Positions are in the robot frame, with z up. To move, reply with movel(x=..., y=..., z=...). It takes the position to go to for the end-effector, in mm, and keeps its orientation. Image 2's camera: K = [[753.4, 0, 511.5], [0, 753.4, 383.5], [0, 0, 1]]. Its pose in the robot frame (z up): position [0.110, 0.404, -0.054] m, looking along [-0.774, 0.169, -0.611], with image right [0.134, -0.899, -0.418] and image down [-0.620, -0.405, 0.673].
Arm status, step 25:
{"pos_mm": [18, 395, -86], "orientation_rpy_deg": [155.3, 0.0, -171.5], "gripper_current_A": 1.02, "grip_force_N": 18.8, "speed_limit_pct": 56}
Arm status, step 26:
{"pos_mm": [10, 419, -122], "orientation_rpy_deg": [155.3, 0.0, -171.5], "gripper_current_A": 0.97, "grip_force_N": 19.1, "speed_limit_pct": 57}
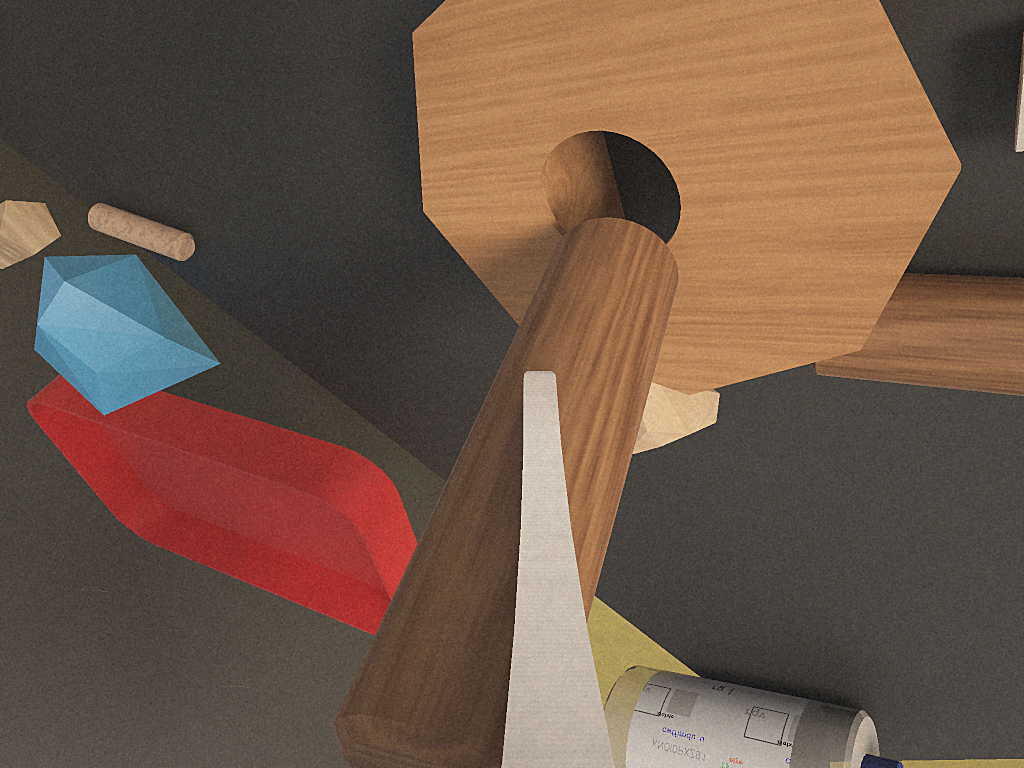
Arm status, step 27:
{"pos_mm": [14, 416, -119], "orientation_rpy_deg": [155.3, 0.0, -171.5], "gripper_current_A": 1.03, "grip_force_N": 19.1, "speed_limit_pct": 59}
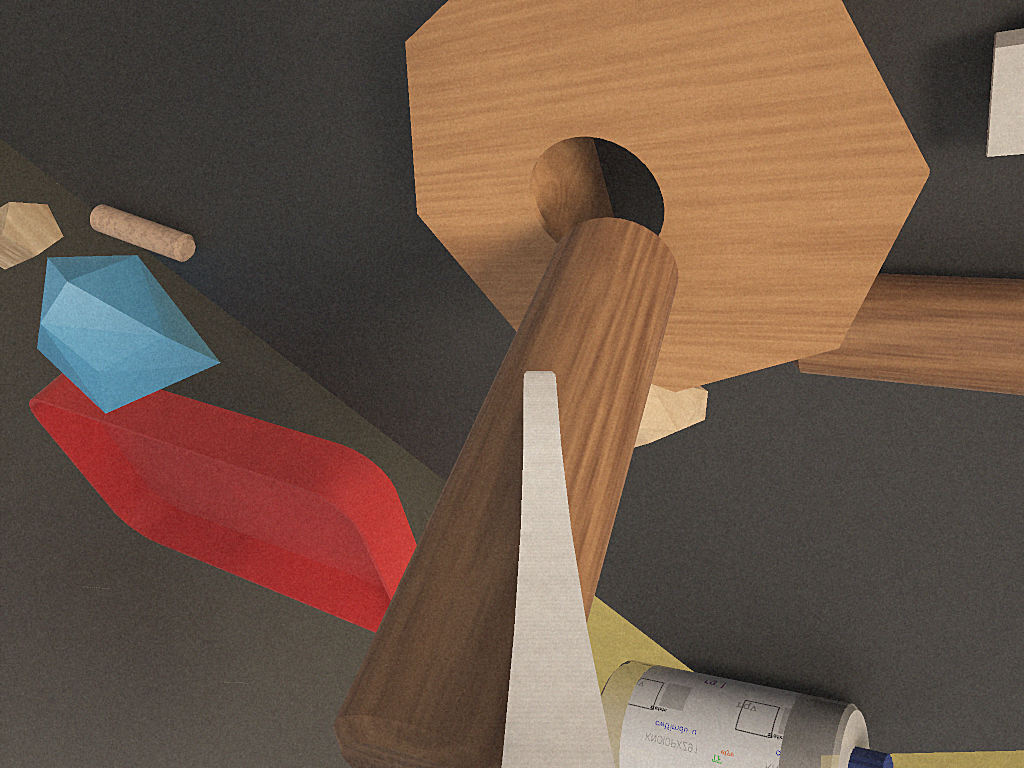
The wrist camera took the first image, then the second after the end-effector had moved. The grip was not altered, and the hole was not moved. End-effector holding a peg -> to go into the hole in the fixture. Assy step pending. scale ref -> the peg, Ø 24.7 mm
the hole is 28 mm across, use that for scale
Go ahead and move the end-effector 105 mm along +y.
movel(x=14, y=521, z=-119)
